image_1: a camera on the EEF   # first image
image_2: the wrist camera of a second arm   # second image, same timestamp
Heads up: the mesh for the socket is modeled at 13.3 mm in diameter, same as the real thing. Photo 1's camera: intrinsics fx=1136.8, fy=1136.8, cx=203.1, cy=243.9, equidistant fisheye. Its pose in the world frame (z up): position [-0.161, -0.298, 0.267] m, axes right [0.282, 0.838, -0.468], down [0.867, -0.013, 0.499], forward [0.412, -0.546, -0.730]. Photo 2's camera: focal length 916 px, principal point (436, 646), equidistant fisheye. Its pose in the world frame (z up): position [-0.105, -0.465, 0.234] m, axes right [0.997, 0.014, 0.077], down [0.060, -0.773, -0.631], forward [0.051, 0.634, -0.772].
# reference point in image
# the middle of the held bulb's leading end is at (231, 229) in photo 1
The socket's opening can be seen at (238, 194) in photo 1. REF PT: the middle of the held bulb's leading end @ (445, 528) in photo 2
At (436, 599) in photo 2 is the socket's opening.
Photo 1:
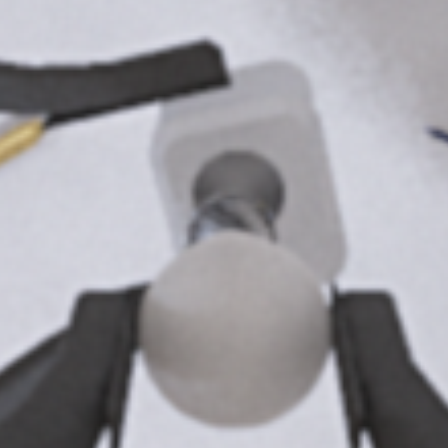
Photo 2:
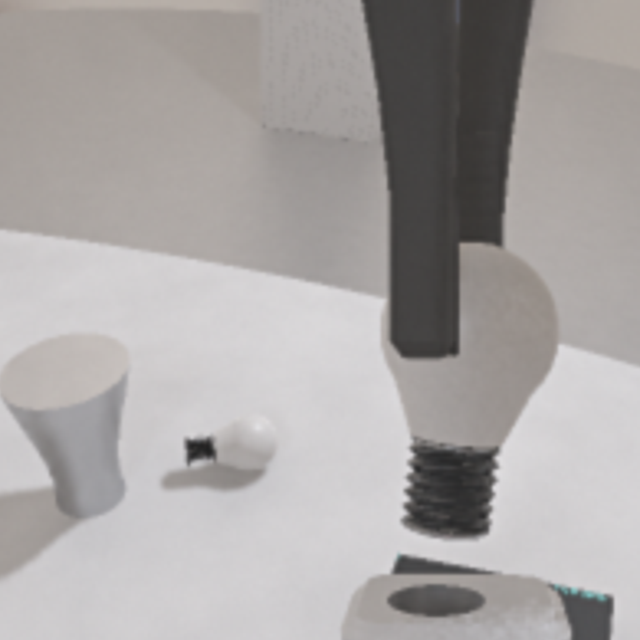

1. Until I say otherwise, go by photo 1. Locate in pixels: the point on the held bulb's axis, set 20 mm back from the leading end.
(234, 307)
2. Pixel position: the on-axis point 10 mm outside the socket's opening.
(238, 218)
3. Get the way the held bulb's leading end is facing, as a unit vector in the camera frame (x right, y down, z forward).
[0.00, -0.47, 0.88]
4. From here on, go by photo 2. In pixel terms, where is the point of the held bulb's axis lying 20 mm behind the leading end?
(464, 375)
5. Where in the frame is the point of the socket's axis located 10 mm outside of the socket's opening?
(436, 527)
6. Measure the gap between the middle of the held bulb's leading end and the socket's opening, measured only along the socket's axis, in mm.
10.3 mm
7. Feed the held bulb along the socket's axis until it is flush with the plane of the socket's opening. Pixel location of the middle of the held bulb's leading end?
(444, 603)
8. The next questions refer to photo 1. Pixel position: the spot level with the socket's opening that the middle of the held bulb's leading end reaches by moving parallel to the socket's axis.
(231, 204)
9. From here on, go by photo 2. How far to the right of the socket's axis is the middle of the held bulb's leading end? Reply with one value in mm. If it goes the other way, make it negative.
1.2
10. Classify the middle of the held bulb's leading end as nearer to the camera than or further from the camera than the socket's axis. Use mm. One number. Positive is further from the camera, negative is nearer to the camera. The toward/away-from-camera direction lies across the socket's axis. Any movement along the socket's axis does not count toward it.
-1.4
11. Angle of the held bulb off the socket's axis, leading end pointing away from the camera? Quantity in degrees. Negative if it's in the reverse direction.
0
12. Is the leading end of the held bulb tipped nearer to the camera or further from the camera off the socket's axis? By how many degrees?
0 deg
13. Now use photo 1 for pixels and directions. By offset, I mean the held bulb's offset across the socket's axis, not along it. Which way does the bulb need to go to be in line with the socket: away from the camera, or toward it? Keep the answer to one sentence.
It needs to go toward the camera.
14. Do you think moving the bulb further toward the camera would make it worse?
No
